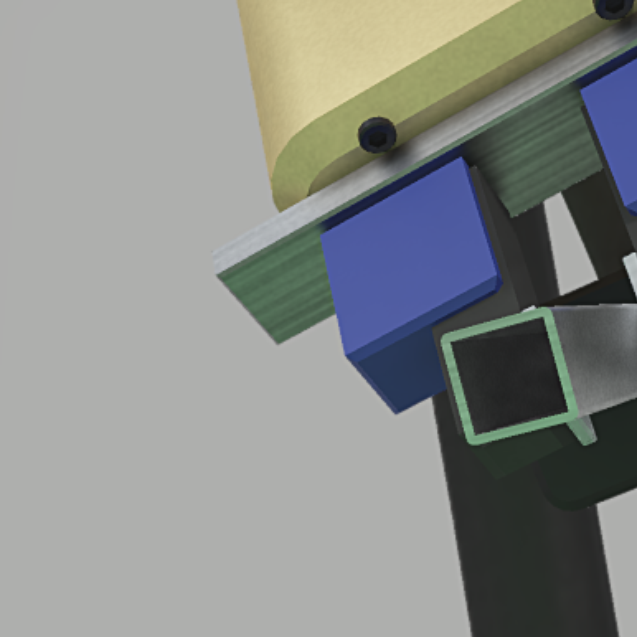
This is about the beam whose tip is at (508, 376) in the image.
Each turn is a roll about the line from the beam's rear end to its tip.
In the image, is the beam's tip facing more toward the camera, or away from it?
Toward
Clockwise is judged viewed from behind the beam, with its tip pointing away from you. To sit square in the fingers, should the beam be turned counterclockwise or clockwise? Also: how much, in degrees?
Clockwise, 12°
